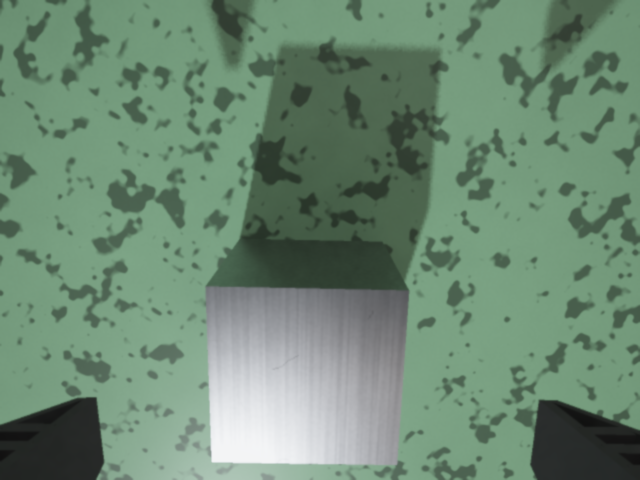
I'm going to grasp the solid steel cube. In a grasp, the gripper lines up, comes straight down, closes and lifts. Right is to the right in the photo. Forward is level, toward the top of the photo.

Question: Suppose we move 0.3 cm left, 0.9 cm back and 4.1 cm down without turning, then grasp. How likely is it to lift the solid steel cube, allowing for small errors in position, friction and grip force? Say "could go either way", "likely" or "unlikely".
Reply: likely
